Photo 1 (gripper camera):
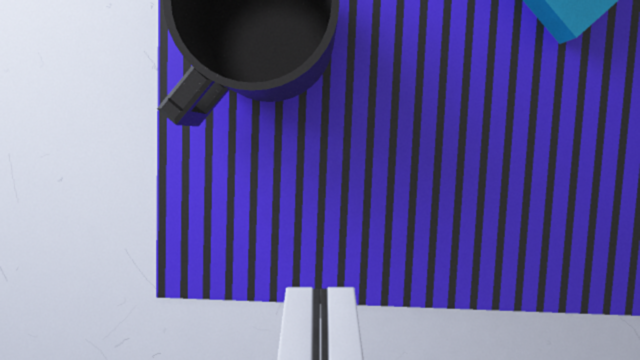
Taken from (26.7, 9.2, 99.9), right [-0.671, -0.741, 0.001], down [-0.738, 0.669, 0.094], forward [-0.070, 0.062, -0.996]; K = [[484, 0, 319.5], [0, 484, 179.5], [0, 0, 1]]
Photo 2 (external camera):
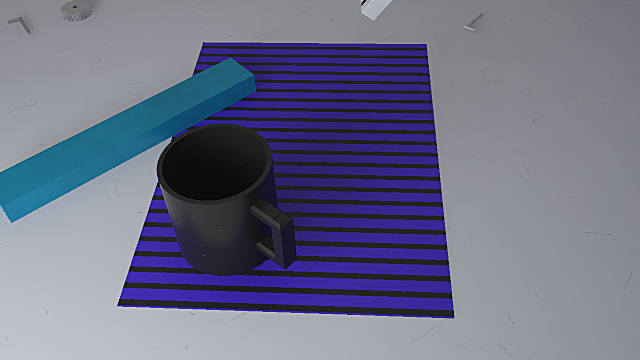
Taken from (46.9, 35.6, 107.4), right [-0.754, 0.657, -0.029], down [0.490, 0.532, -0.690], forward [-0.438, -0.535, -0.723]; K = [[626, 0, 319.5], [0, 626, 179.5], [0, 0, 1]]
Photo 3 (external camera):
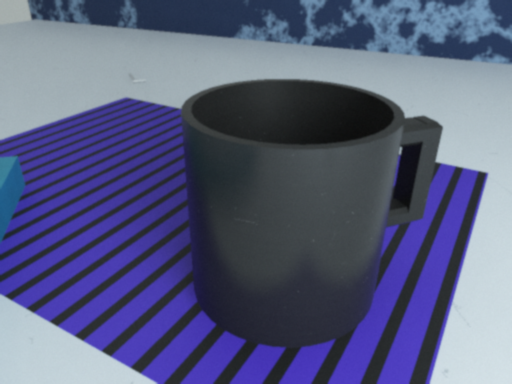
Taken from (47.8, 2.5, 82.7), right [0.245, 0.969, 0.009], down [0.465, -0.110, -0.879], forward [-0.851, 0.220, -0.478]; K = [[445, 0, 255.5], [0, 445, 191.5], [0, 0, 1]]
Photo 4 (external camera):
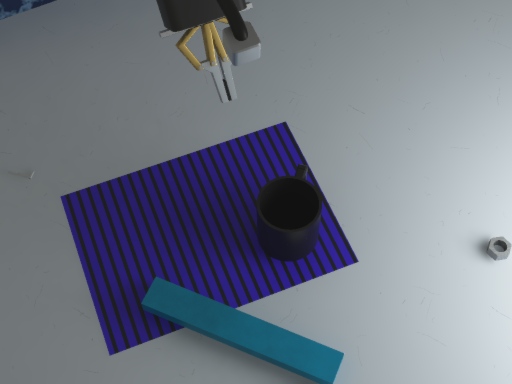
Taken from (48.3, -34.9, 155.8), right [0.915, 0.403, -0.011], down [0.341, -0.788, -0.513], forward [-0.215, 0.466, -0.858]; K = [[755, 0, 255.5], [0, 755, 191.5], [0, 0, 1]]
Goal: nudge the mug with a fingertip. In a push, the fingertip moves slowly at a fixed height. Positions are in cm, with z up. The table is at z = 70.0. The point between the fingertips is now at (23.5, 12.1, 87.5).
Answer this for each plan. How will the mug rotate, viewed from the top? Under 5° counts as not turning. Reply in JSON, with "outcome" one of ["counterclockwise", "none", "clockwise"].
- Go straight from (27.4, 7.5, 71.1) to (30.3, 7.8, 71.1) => {"outcome": "none"}
